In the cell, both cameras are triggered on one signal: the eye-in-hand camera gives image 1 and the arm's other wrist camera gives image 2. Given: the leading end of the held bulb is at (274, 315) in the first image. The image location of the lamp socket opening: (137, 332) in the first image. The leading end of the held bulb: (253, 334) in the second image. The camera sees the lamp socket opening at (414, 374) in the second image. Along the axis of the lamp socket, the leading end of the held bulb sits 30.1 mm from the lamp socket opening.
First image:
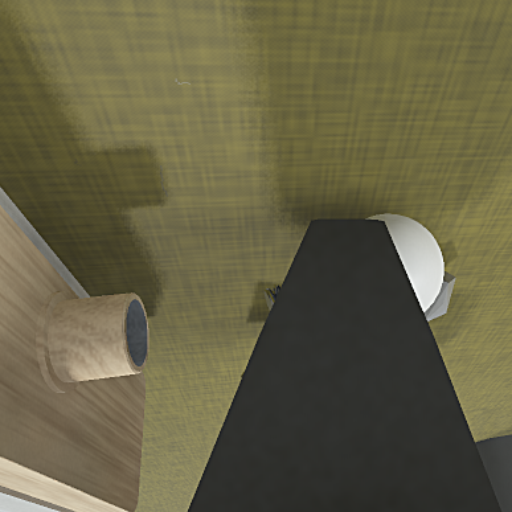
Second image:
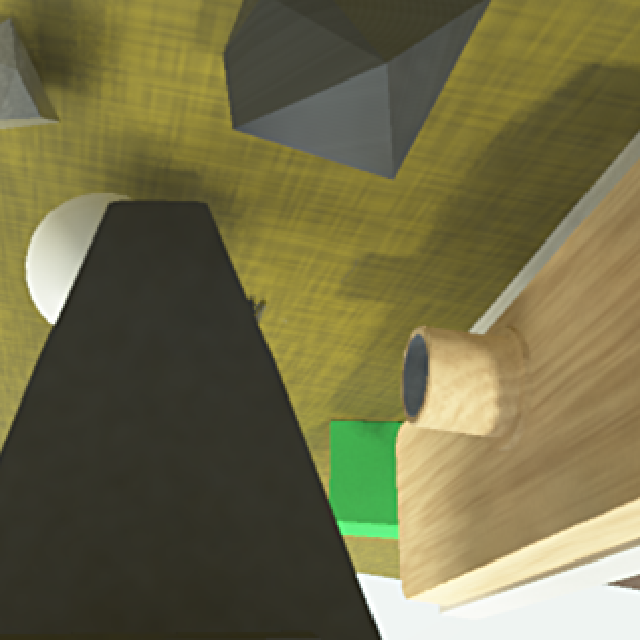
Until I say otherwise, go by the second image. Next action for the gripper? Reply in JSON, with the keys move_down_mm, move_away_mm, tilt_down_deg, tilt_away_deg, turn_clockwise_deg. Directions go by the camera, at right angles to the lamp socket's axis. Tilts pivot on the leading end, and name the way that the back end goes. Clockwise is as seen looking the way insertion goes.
{"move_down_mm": 3.3, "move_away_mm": 2.5, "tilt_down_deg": 17, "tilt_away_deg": -7, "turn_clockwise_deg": 0}
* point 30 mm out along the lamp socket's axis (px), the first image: (272, 316)
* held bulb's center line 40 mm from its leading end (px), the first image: (418, 256)
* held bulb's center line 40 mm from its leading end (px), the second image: (60, 248)
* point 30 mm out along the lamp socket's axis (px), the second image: (250, 352)
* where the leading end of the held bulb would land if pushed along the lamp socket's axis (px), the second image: (420, 357)
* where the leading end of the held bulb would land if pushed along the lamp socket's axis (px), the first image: (143, 331)

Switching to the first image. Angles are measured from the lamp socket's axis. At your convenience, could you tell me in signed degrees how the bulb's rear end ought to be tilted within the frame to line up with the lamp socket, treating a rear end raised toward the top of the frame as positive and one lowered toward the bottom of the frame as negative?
-16°
